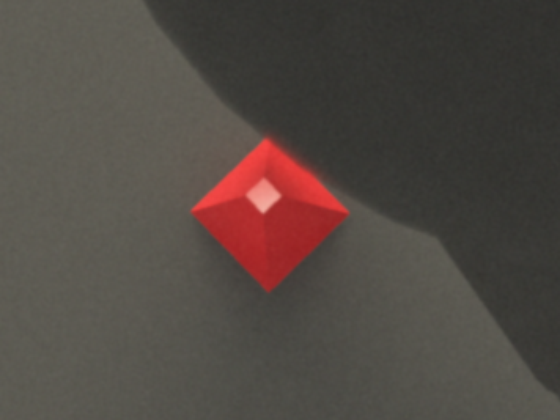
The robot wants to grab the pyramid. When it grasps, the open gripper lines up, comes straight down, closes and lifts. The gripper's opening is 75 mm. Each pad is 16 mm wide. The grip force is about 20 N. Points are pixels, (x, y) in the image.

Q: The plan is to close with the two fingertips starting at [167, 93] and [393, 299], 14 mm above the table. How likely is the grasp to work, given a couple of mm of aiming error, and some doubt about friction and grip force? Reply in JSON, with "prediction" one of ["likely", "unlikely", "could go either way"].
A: {"prediction": "likely"}
